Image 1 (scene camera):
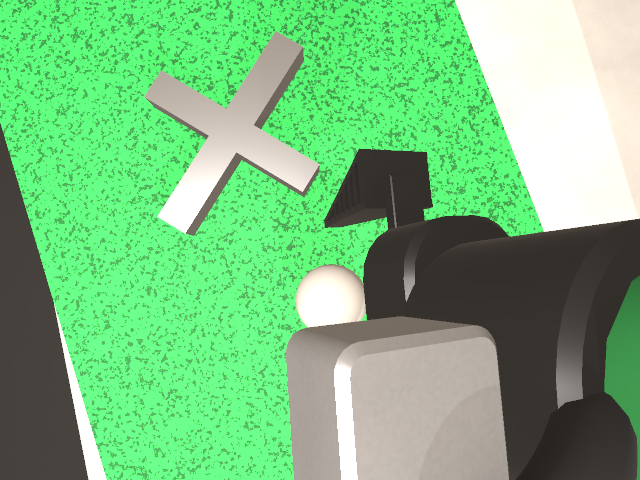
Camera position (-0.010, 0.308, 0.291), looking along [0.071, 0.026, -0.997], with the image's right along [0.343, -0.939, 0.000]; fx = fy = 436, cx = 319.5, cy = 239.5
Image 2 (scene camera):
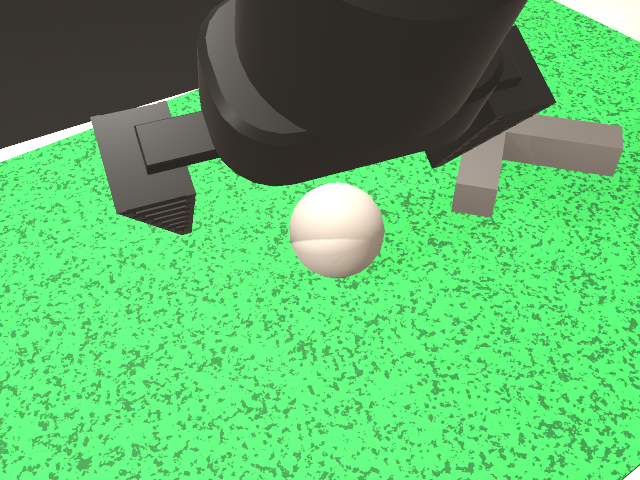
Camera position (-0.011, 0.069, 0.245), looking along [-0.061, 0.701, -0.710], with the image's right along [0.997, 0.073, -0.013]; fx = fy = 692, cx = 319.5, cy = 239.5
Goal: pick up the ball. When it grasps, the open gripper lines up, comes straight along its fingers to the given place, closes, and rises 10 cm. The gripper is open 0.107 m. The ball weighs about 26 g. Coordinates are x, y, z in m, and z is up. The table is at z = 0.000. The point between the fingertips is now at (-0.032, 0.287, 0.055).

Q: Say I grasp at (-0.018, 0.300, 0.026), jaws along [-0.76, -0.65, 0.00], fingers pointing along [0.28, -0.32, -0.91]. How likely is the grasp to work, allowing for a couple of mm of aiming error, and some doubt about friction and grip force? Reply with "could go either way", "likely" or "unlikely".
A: likely
